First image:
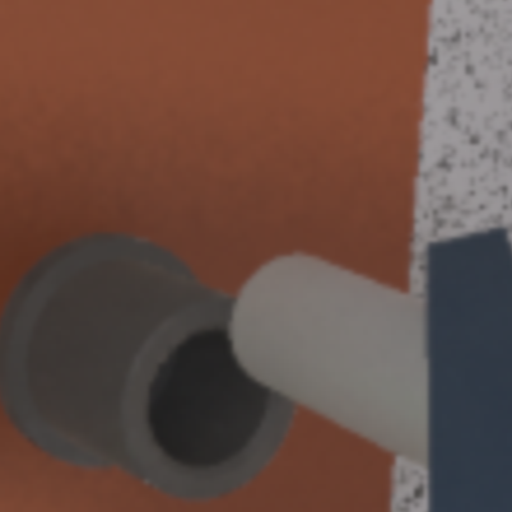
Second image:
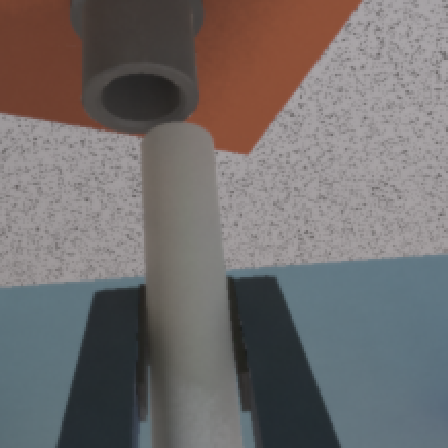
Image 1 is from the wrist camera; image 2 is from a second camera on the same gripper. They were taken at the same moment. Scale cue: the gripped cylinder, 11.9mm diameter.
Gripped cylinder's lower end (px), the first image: [290, 321]
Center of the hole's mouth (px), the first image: [214, 401]
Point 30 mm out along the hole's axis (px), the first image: [422, 497]
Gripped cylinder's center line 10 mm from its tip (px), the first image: [351, 349]
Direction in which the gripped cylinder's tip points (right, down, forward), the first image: [-0.50, -0.26, 0.82]
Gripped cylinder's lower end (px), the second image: [176, 145]
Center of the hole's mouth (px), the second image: [141, 101]
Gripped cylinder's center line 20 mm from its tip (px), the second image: [184, 249]
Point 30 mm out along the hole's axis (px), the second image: [147, 271]
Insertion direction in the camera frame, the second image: [-0.13, -0.83, 0.55]
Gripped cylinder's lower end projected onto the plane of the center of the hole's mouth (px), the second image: [175, 127]
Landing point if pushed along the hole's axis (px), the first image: [267, 312]
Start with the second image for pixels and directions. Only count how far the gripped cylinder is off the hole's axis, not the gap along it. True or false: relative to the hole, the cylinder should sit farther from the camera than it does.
False
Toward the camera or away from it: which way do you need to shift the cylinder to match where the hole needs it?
Toward
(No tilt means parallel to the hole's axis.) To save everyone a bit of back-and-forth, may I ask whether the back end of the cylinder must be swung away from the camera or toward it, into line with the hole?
Away
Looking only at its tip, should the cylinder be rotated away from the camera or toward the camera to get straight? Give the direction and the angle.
Toward the camera, 3°
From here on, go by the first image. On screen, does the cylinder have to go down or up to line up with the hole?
Down
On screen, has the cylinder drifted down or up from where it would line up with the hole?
Up
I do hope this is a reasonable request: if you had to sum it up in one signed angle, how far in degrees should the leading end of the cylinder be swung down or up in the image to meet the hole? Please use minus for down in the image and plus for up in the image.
-2°
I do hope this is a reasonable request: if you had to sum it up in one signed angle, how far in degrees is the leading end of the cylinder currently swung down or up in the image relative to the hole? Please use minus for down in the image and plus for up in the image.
+2°
